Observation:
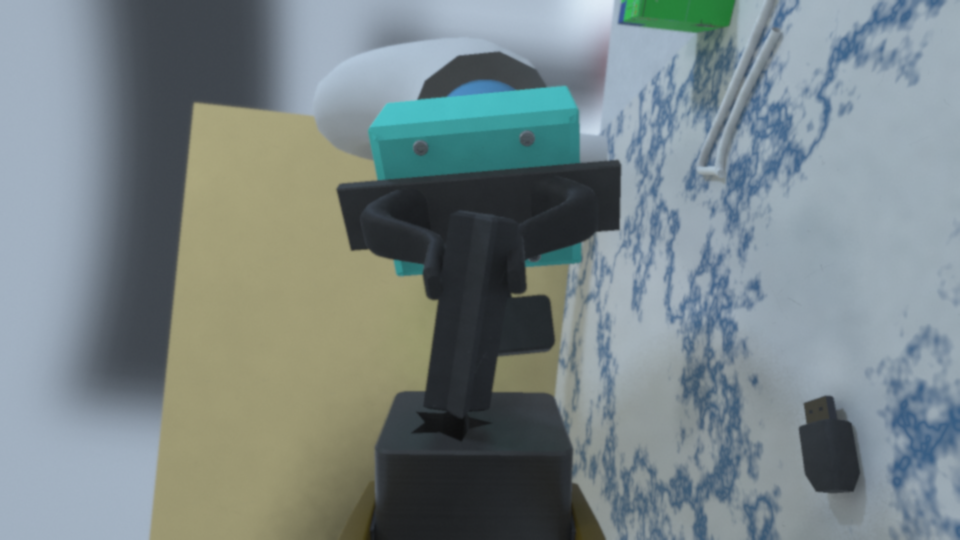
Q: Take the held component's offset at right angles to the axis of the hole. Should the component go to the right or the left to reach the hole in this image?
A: The left
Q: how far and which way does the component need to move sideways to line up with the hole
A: 1 mm left
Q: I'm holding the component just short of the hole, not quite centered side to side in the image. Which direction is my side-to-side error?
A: Rightward.
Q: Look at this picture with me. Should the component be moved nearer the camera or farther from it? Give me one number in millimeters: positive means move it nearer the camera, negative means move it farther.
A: +2 mm
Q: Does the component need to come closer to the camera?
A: Yes.
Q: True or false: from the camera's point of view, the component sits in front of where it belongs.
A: False
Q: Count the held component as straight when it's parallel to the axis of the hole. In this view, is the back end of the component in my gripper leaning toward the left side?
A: No
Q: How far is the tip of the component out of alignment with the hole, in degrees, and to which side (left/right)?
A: 8 degrees, left
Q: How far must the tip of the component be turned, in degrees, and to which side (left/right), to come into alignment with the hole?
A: 8 degrees, right
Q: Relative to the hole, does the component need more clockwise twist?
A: No.
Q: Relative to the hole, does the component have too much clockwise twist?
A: Yes.
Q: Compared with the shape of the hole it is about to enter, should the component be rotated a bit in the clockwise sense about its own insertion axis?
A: No
